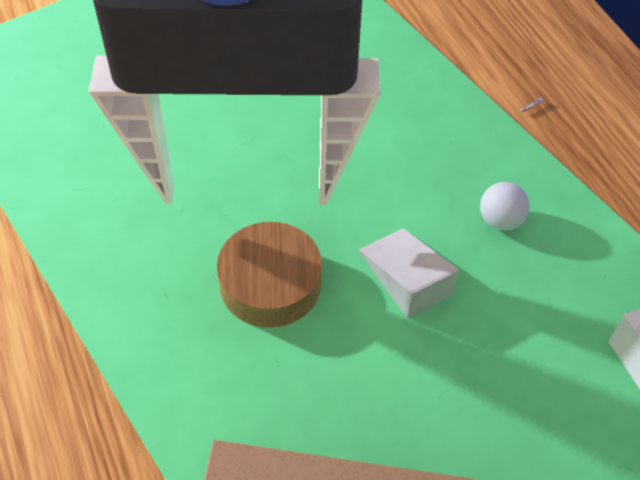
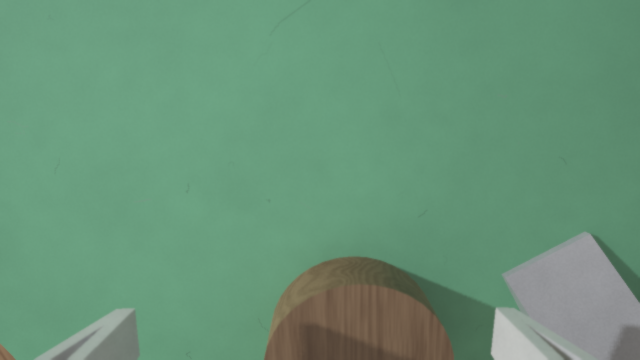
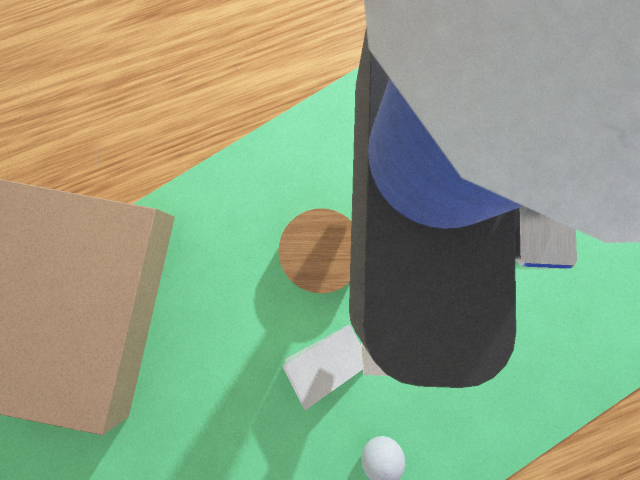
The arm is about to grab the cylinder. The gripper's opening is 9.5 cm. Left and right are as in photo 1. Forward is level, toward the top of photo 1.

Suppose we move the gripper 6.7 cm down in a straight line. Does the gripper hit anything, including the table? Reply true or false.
true
